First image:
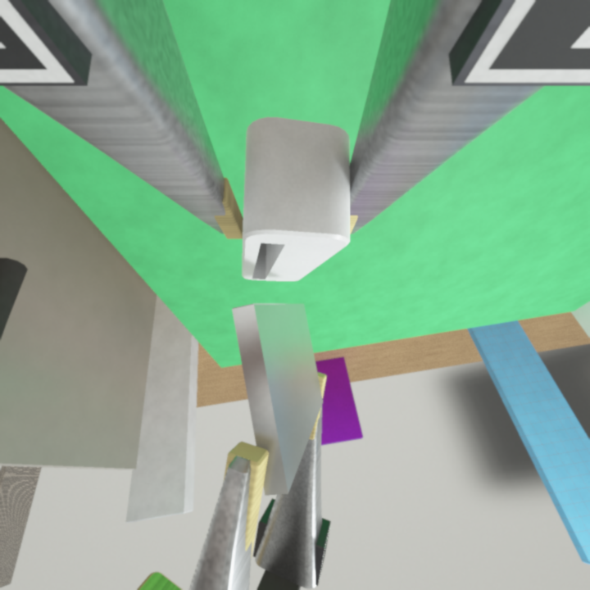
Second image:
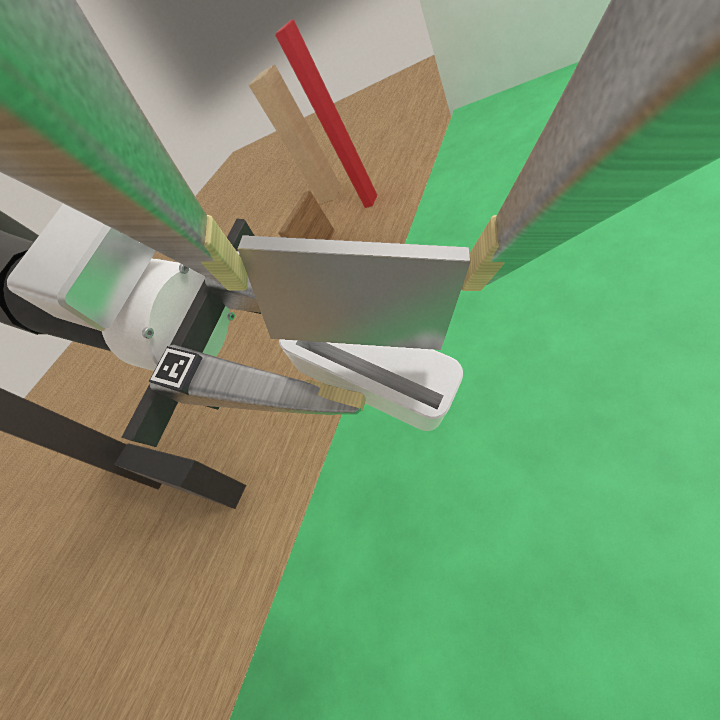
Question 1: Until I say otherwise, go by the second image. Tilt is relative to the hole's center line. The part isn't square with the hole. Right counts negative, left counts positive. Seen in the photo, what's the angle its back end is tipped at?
-7°
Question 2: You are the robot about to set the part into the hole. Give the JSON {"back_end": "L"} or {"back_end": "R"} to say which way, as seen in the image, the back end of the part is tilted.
{"back_end": "R"}
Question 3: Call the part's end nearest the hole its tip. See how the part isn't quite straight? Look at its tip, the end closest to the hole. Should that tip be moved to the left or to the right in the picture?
Right
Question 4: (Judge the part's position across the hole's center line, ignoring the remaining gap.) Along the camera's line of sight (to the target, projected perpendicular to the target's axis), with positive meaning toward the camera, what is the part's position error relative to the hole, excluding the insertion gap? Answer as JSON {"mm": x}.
{"mm": -7}
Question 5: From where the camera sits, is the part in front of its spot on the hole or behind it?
behind
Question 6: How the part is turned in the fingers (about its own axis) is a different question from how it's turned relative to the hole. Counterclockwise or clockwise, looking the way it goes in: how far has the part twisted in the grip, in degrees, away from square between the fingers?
clockwise, 4 degrees
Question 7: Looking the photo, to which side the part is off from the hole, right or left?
Left
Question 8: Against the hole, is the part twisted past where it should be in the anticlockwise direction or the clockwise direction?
anticlockwise
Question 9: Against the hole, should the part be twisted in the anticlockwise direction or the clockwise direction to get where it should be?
clockwise
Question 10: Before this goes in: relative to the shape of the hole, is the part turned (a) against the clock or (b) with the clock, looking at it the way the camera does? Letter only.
a
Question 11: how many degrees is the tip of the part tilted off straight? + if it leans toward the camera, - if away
+10°
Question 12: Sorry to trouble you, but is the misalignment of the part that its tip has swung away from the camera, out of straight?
No
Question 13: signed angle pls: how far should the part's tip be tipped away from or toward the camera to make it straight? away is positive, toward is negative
+10°
